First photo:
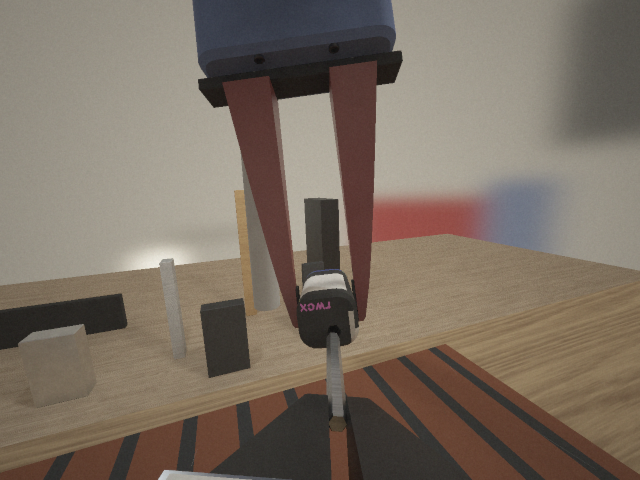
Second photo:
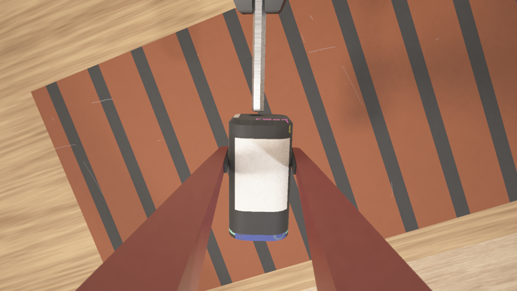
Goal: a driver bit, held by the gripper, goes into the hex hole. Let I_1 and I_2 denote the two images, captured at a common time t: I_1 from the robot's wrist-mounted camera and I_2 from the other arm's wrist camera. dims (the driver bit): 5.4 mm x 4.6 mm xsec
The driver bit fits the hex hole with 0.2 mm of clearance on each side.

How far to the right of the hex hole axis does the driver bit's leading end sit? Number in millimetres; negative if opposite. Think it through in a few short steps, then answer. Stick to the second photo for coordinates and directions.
Leading end at x=257, y=111, hex hole at x=255, y=115
Gap along the axis ≈ 1.6 mm
Pushed straight in, it lands at x=257, y=114
Its miss has a component of 1.7 px right
Scale that way ≈ 2.31 px/mm
Offset = 1.7 / 2.31 = 0.7 mm
Answer: 0.7
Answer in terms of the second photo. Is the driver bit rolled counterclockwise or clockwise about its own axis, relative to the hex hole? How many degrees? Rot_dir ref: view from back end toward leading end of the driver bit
Clockwise, 11°
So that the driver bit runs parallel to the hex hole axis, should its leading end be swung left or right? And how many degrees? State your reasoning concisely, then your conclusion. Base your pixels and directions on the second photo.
Leading end at x=257, y=111
30 mm back along its center line: x=259, y=38
If it were straight, that would be at x=259, y=38
The difference has a component of 0.1 px right
At about 2.43 px/mm, that's 0.1 / 2.43 = 0.0 mm
Its back end leans asin(0.0 / 30) = 0° that way
Answer: 0°
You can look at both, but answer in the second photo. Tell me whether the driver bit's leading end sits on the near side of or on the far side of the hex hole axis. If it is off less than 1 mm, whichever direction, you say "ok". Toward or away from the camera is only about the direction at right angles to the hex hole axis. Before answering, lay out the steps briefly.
The second photo: leading end at x=257, y=111, hex hole at x=255, y=115
The first photo: leading end at x=333, y=337, hex hole at x=334, y=331
Let g be the gap along the axis, d the offset away from the second photo's camera, and s the offset to the right in the second photo
s ≈ 0.7 mm
In the second photo it looks 1.8 mm out along the axis: 0.99 g + 0.12 d = 1.8
In the first photo it looks 2.2 mm out along the axis: 0.41 g + 0.91 d + 0.06 s = 2.2
Solving: g = 1.6 mm, d = 1.6 mm
Answer: Far side
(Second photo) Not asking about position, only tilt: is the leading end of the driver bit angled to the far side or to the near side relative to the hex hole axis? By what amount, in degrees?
0°
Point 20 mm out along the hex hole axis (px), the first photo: x=335, y=356
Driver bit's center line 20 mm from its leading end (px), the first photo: x=334, y=363
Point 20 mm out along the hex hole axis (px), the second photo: x=256, y=67
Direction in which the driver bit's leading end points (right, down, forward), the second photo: [-0.02, 0.97, 0.23]
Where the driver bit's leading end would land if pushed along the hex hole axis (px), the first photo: x=332, y=335
